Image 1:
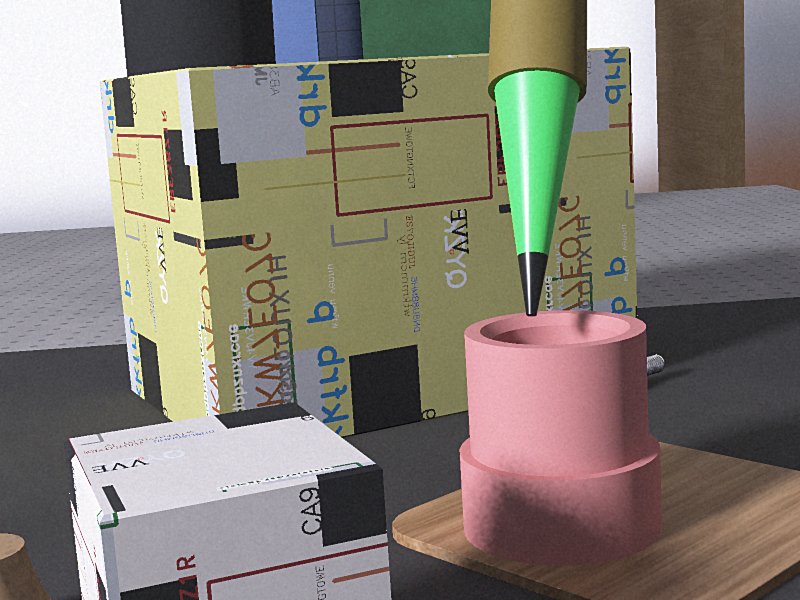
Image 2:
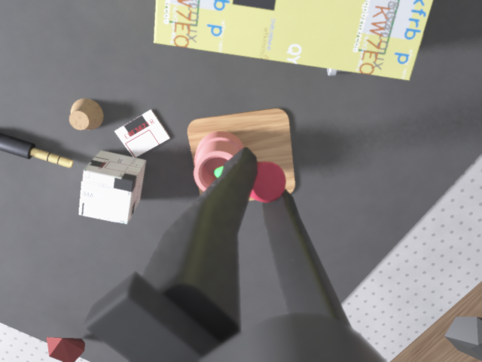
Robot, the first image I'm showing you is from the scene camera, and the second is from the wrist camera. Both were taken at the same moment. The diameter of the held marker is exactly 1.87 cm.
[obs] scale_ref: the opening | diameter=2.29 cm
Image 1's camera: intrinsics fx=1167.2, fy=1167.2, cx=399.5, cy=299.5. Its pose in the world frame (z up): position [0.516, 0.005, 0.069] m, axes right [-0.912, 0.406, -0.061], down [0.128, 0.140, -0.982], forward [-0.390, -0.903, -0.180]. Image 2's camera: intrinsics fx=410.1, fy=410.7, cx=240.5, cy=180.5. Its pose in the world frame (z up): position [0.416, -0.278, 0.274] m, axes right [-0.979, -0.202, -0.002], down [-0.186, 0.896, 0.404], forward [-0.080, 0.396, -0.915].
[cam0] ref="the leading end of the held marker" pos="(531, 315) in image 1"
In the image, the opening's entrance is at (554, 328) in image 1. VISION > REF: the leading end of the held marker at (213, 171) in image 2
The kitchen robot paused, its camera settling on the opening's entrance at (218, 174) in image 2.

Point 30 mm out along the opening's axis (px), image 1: (547, 160)
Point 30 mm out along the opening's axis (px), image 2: (215, 194)
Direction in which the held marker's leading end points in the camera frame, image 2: [-0.35, -0.08, 0.93]
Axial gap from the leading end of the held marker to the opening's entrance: 2.4 mm
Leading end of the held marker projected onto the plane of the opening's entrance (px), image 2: (214, 170)
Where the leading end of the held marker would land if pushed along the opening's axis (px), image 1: (532, 328)
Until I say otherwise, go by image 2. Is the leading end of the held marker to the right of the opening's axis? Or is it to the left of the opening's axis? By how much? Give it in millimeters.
Left, 3.1 mm
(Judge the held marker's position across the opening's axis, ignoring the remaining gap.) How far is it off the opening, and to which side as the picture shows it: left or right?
3.1 mm to the left
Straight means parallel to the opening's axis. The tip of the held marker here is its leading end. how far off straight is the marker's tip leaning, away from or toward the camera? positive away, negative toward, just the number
+22°
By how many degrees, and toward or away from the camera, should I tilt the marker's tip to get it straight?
22 degrees, toward the camera.
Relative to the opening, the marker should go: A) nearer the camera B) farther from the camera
B
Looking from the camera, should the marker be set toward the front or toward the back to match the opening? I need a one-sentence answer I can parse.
It should be set toward the back.
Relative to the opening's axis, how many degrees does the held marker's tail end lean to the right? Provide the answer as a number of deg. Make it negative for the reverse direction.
+17
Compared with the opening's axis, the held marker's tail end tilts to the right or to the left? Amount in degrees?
Right, 17°
